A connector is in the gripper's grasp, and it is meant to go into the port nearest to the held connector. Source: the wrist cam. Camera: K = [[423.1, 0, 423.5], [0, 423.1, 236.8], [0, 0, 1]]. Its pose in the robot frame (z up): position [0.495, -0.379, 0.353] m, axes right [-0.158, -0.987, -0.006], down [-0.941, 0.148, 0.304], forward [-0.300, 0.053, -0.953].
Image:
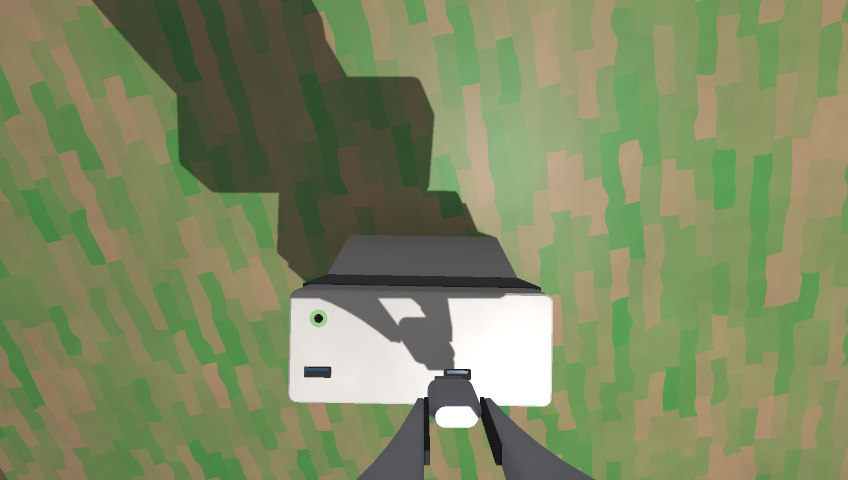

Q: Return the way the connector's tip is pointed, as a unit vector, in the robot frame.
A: [-0.34, 0.07, -0.94]
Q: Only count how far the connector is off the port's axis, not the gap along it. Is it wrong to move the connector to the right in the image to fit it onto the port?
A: No
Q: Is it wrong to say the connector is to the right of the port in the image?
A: Yes
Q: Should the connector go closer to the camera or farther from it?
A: Farther
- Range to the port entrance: 20.5 cm
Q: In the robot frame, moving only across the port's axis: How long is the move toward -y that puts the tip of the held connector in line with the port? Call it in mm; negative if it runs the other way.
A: 4.6
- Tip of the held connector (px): x=448, y=381
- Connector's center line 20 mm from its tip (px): x=451, y=396
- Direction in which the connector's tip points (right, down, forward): [-0.01, 0.04, 1.00]
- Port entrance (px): x=457, y=374
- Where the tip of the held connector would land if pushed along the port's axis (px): x=447, y=374
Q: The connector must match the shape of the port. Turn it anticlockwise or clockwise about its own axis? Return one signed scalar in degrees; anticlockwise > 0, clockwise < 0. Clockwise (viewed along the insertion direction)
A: -1
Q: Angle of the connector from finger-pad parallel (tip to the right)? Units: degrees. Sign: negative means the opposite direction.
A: -1
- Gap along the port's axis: 9.5 mm
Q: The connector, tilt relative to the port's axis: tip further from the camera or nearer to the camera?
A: Further
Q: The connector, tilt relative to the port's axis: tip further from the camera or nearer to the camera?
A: Further
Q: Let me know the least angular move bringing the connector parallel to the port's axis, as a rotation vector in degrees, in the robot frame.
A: [-1, -2, 0]
